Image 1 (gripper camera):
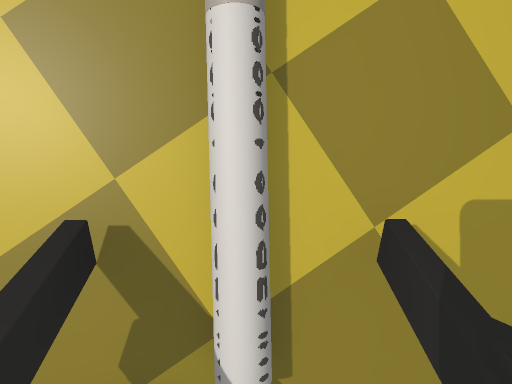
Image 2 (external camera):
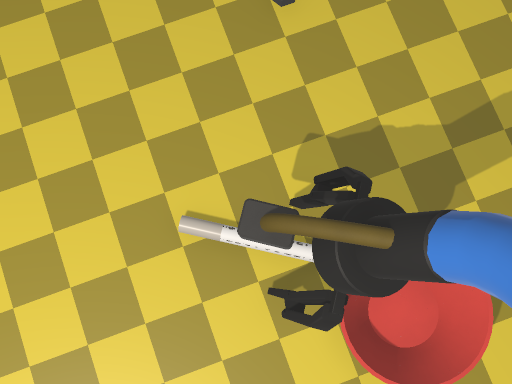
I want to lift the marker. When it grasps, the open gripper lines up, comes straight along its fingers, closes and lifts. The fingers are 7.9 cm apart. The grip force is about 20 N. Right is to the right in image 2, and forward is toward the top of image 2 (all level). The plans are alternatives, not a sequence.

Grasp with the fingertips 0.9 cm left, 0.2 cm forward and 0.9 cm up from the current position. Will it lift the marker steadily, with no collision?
No

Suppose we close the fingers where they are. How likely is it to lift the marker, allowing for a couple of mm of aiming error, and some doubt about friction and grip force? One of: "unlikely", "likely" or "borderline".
likely

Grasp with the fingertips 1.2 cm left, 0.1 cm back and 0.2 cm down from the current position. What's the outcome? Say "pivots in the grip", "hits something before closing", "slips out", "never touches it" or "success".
success

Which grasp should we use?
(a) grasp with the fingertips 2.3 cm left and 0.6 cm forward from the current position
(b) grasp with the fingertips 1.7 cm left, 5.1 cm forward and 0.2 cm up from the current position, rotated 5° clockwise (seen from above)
(a)

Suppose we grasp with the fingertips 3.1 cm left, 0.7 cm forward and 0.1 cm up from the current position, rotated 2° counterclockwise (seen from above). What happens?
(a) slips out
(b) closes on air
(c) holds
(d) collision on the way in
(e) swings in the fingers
c

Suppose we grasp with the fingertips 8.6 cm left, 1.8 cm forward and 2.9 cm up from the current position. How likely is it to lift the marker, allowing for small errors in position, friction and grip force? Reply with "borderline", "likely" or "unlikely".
unlikely

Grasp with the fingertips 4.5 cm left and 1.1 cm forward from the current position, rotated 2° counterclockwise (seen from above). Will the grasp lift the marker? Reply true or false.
true

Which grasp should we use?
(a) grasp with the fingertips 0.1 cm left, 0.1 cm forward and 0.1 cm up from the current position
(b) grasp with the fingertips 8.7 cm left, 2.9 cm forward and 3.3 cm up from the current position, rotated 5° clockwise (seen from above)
(a)
